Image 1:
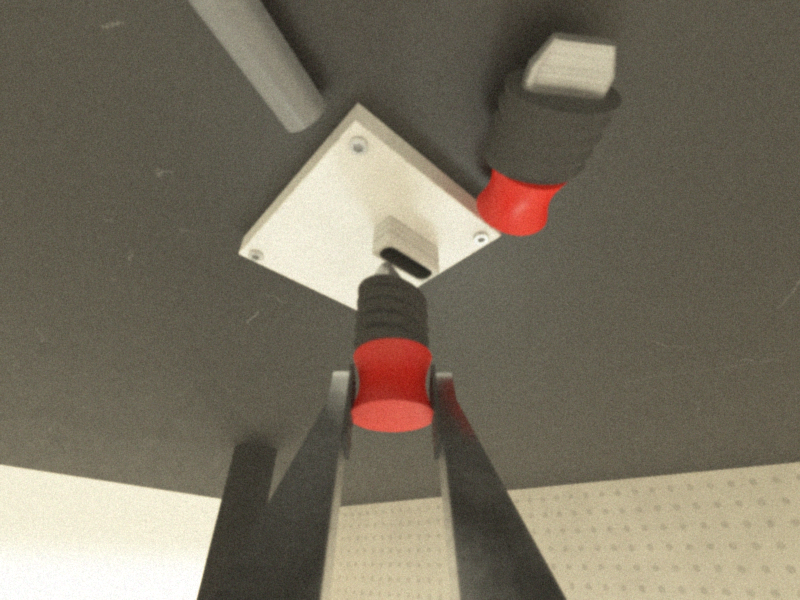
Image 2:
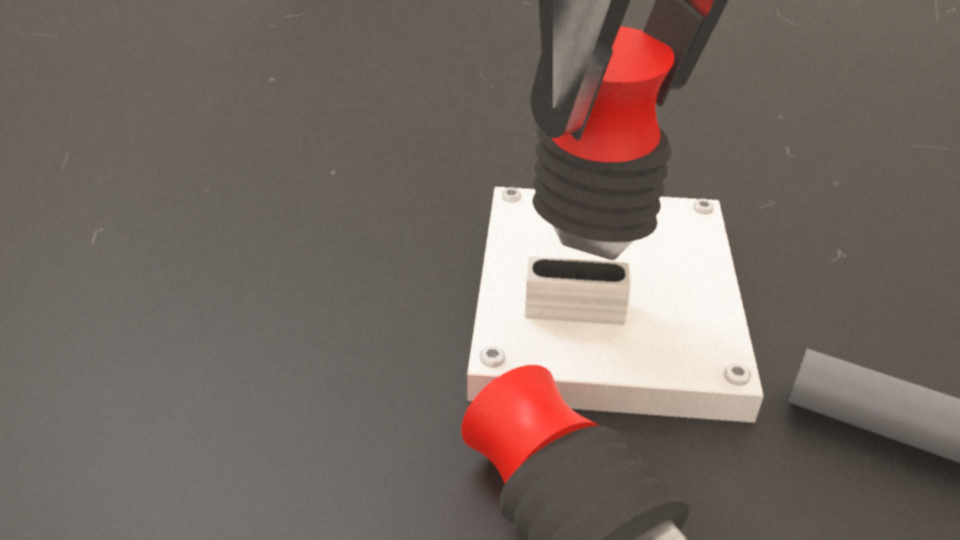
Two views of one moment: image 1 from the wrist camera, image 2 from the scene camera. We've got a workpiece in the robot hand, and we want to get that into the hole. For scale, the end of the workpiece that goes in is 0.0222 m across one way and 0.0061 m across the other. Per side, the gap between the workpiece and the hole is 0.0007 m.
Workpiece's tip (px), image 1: (393, 275)
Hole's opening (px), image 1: (406, 264)
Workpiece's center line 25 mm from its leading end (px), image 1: (393, 332)
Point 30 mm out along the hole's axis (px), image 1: (404, 334)
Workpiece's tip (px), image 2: (589, 248)
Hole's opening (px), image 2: (578, 270)
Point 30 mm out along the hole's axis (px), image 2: (589, 169)
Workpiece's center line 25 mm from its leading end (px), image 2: (599, 166)
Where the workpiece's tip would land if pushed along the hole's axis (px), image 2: (587, 260)
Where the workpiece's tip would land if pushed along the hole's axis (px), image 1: (393, 266)
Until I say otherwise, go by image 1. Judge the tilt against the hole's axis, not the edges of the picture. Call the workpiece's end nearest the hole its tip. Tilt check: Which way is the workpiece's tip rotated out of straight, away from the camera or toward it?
The tip is rotated 2° away from the camera.
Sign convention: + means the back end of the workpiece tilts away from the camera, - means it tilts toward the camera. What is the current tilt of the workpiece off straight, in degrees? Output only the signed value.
-2
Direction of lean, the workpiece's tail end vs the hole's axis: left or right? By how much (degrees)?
2° right
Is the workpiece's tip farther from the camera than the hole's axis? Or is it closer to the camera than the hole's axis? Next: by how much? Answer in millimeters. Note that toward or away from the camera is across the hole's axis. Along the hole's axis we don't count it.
1.9 mm farther
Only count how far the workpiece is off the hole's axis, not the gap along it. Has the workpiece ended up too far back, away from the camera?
Yes
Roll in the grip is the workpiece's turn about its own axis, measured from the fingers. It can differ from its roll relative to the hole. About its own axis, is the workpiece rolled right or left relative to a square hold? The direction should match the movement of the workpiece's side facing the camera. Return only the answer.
Left
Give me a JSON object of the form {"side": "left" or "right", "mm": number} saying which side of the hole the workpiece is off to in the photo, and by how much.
{"side": "left", "mm": 4.7}
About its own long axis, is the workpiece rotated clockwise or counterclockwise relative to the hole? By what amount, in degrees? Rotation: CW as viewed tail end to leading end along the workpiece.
20° clockwise
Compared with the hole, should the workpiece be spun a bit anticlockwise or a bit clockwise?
anticlockwise
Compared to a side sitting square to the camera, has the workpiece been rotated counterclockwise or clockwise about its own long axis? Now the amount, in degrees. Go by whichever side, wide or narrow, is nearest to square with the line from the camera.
29° counterclockwise
